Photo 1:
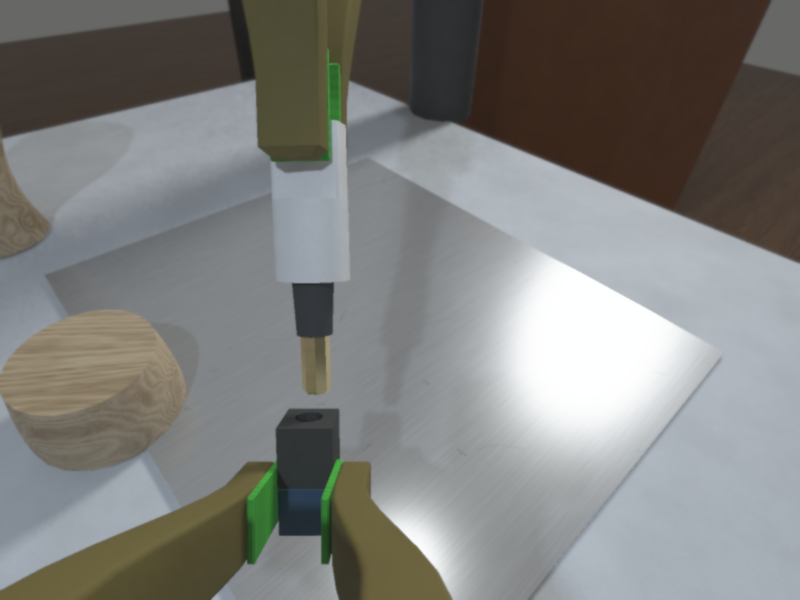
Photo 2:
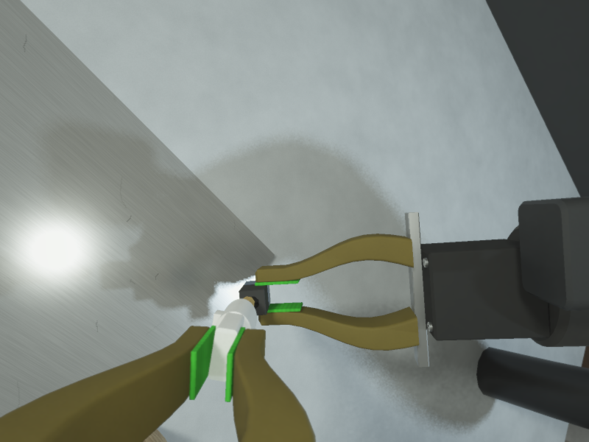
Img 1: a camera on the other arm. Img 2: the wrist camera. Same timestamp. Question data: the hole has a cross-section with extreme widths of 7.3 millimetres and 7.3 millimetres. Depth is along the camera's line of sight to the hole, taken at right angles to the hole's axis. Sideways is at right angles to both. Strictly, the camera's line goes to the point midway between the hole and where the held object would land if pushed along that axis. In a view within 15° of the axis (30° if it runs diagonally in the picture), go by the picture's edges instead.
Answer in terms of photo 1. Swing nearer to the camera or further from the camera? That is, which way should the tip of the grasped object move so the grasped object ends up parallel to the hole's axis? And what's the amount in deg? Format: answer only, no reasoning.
1° nearer
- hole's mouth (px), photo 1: (309, 417)
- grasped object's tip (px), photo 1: (316, 390)
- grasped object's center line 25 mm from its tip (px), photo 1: (313, 298)
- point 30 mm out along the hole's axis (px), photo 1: (306, 306)
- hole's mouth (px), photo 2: (252, 303)
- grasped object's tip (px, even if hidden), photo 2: (248, 302)
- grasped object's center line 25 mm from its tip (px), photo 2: (241, 316)
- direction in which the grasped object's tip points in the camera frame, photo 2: [0.00, -0.03, 1.00]
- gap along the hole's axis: 7 mm
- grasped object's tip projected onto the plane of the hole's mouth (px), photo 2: (249, 299)
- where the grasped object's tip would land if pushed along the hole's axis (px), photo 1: (317, 415)
